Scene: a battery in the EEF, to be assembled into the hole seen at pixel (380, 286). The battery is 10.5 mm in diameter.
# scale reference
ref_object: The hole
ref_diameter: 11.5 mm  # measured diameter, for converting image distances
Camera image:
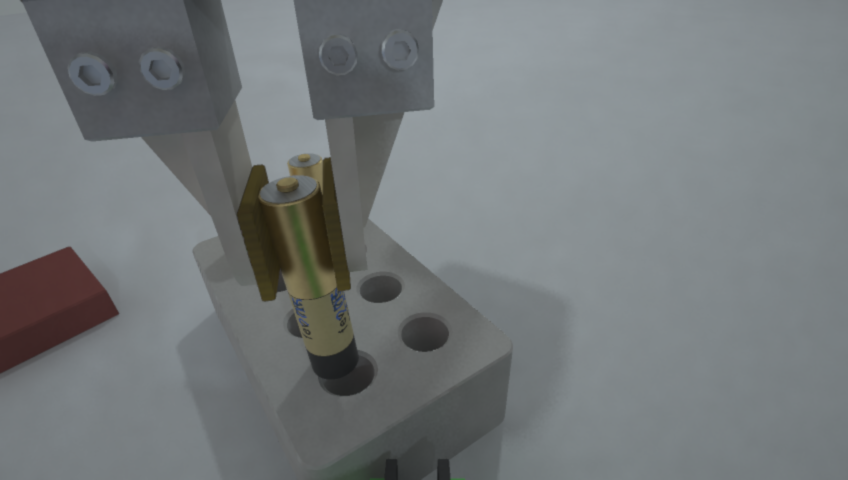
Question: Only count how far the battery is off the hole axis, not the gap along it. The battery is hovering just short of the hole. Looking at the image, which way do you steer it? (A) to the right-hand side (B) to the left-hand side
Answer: A

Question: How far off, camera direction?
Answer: 23.8 mm too close to the camera.

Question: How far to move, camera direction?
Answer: 23.8 mm away from the camera.

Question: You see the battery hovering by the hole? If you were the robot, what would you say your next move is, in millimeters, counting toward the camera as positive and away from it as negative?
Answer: -23.8 mm

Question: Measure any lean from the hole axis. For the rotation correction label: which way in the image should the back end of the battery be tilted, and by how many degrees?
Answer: Right, 2°

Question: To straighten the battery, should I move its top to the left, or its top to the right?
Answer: Top to the right
